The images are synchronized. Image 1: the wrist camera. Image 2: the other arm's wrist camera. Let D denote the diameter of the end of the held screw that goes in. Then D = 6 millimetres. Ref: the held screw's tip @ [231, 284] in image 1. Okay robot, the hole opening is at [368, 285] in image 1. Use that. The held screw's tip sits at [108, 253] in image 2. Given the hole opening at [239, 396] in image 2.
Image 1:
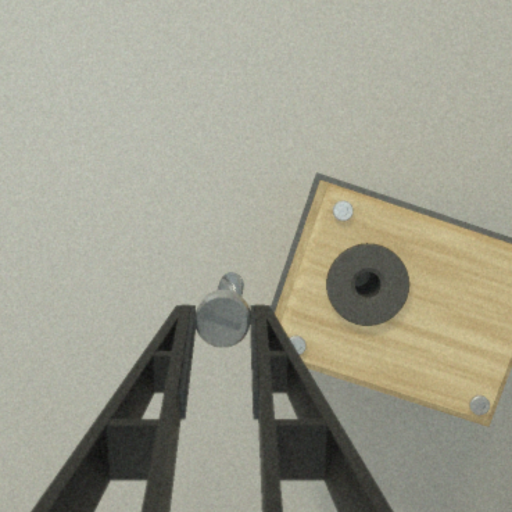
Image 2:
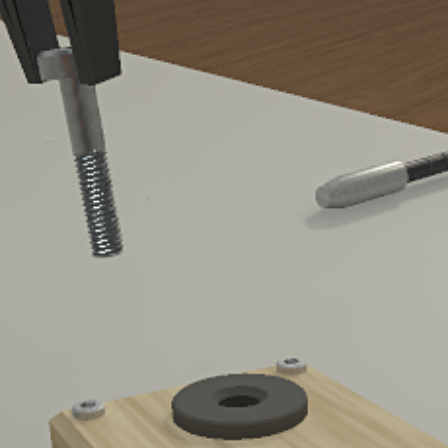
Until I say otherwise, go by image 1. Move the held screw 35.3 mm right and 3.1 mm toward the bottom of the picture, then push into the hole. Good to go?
Not yet. Tilt the held screw's rear end 3° right and 4° toward the top of the picture, pivoting on its leading end. Then make that move, and guide it straight in.
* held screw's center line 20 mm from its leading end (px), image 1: [226, 304]
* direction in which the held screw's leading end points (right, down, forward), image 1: [0.05, -0.22, 0.97]
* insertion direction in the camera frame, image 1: [0.00, -0.15, 0.99]
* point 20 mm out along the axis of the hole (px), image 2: [233, 273]
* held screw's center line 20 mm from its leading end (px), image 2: [87, 139]
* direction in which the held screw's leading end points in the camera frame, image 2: [0.16, 0.90, 0.40]
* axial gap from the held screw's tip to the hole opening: 17.5 mm
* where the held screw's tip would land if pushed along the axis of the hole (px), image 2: [117, 346]
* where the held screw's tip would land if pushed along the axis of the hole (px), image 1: [232, 274]
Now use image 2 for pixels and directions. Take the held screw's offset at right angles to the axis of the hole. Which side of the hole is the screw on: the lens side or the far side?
the far side
